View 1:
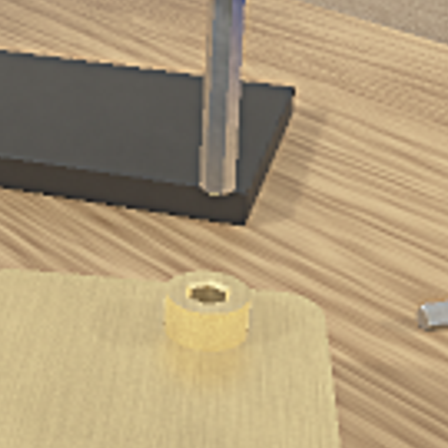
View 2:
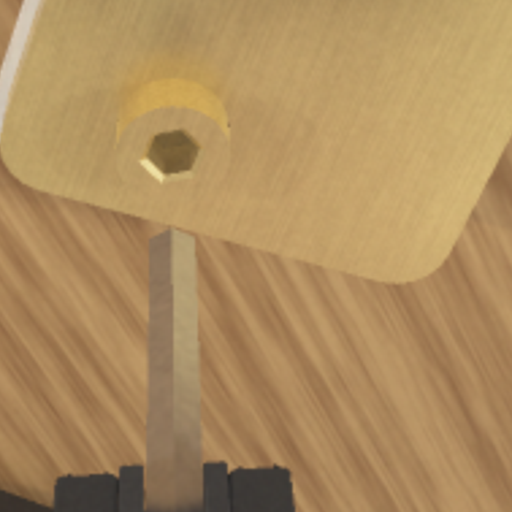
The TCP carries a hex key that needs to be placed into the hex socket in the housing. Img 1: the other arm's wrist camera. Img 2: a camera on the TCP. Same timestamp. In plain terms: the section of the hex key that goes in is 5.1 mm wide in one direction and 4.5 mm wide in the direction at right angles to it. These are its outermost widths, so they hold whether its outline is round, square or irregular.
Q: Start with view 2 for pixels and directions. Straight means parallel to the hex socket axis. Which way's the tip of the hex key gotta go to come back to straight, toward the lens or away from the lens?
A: Away
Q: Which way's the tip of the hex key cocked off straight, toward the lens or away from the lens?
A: Toward
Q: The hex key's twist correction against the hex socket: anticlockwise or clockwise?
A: The twist correction is clockwise.
